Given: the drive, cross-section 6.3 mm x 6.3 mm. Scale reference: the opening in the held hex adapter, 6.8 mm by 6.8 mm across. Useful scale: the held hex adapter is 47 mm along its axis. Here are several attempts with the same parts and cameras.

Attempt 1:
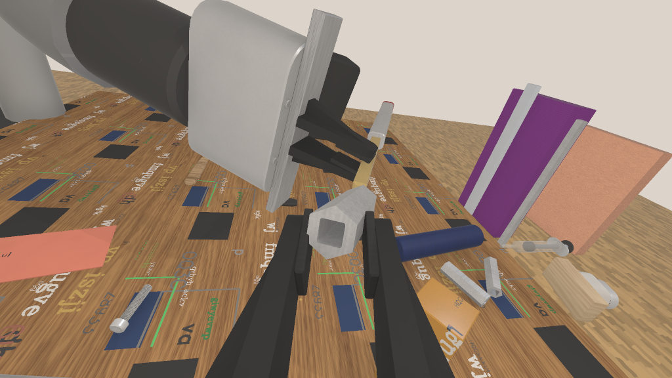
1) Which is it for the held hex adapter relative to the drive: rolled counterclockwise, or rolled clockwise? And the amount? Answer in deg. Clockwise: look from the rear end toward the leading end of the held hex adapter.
4 degrees counterclockwise
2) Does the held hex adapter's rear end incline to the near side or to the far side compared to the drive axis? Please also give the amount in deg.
20 degrees to the near side
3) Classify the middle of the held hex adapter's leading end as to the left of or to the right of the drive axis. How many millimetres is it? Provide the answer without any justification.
2.6 mm right
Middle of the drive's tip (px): (358, 189)
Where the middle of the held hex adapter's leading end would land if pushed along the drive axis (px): (363, 191)

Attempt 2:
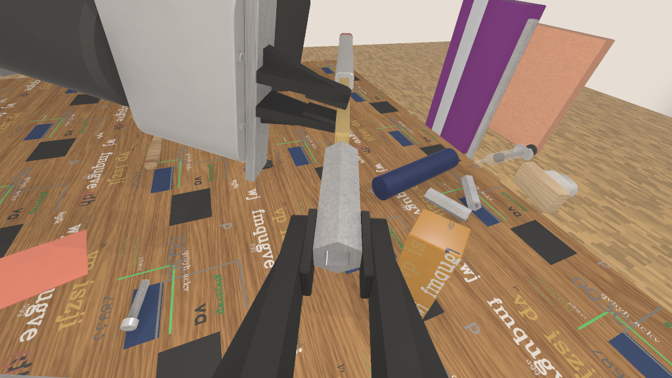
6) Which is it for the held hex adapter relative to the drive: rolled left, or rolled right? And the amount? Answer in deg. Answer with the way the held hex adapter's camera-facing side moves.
0 degrees
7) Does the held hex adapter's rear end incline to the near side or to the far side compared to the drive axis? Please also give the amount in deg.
0 degrees
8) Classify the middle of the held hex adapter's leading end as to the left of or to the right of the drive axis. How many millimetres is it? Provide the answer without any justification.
0.0 mm
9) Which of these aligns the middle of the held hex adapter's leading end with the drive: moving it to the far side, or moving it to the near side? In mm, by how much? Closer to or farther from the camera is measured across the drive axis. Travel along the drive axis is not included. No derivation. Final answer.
0.0 mm
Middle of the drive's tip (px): (341, 140)
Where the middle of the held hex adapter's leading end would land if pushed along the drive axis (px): (341, 140)

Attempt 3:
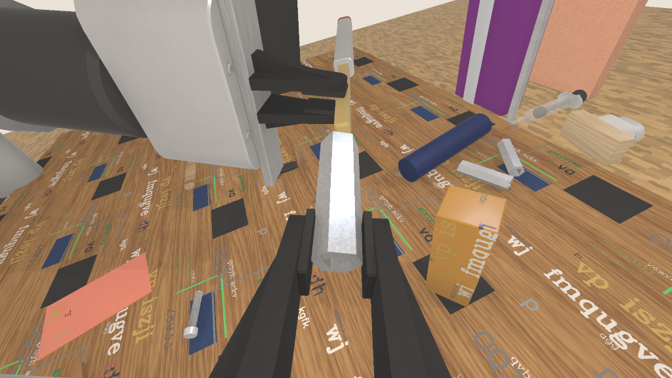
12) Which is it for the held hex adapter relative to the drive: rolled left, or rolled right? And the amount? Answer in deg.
8 degrees left
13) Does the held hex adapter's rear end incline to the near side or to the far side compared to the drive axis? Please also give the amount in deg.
7 degrees to the far side
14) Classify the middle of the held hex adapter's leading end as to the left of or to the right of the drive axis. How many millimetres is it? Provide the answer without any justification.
1.0 mm left
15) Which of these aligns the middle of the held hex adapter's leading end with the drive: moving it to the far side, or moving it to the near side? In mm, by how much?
0.7 mm to the far side
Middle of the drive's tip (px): (342, 131)
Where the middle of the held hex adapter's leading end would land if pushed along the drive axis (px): (340, 129)

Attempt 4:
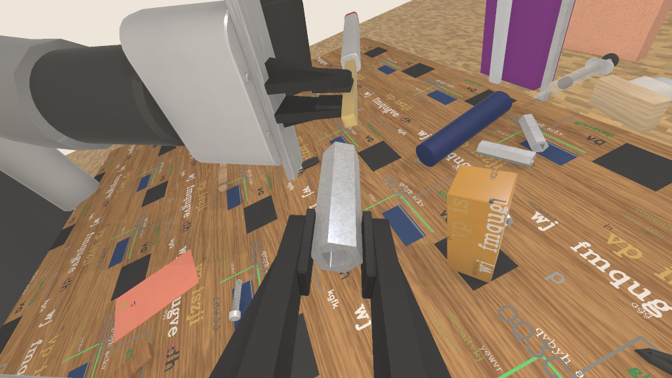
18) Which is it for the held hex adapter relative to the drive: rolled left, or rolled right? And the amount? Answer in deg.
0 degrees
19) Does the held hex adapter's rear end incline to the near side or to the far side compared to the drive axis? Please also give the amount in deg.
4 degrees to the near side
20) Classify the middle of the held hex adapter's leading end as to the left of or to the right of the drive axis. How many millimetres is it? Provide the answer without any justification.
3.0 mm left
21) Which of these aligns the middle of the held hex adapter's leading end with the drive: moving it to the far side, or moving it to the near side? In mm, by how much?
0.8 mm to the near side
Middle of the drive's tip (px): (349, 122)
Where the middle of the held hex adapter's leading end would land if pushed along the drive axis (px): (342, 123)

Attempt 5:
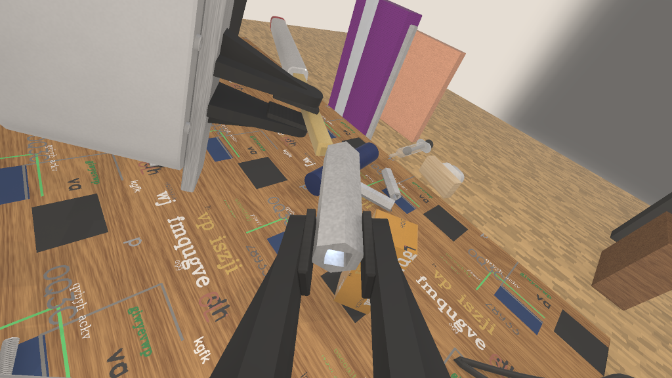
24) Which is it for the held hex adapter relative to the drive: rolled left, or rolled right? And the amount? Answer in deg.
1 degree right
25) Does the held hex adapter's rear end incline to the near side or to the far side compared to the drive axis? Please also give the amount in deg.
10 degrees to the near side
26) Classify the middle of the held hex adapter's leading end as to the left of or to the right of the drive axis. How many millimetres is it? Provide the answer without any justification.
5.3 mm right
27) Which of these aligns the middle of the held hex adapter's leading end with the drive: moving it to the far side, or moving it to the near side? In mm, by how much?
2.9 mm to the near side
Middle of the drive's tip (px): (325, 151)
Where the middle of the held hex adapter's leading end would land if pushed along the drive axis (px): (339, 151)

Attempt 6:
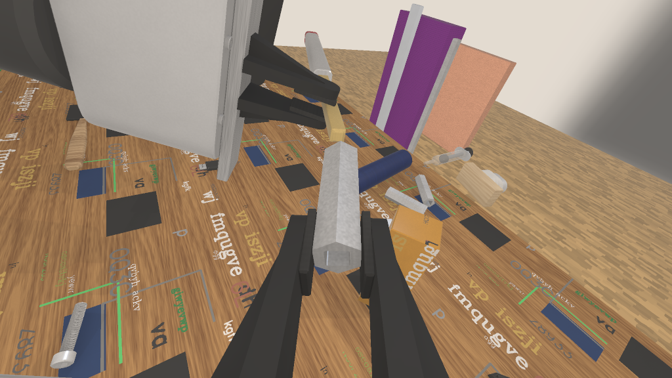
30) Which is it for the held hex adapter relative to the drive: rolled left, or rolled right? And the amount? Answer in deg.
11 degrees left
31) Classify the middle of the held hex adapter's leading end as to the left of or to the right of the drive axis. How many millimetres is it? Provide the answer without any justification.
0.8 mm left
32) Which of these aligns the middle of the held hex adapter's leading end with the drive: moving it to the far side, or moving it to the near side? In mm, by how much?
1.8 mm to the near side
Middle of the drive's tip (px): (338, 136)
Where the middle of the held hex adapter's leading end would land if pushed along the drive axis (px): (337, 140)

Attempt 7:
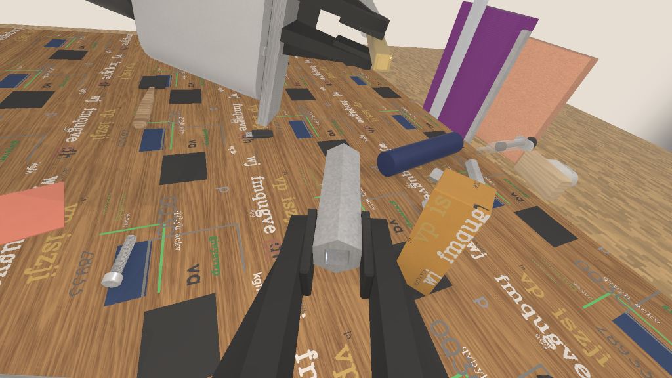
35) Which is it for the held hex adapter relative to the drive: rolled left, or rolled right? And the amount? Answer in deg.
4 degrees left
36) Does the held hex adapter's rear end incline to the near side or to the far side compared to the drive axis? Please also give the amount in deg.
2 degrees to the near side
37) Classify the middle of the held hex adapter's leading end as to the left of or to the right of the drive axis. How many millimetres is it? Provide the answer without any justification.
18.7 mm left
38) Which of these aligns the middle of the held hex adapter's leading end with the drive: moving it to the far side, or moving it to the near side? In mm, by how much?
27.3 mm to the near side
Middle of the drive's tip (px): (382, 64)
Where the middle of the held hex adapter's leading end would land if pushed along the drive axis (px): (343, 131)

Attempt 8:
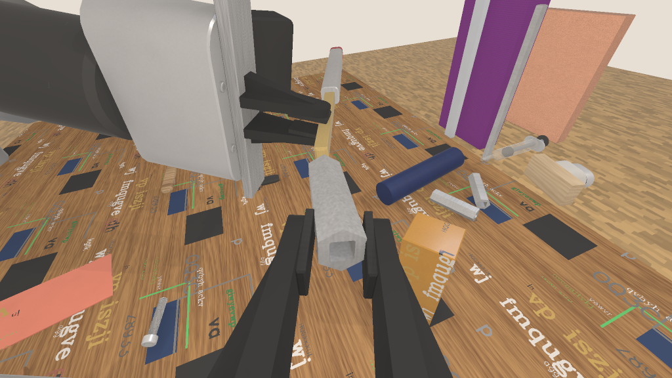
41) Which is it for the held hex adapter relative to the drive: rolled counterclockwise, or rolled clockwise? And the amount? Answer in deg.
6 degrees clockwise
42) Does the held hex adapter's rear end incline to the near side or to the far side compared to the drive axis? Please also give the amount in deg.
11 degrees to the near side
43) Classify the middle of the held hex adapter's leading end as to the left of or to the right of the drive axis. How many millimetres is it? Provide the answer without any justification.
2.1 mm right
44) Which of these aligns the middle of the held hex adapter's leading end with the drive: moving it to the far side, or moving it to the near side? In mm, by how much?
1.1 mm to the far side
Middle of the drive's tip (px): (321, 154)
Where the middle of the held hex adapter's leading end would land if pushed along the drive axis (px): (326, 153)
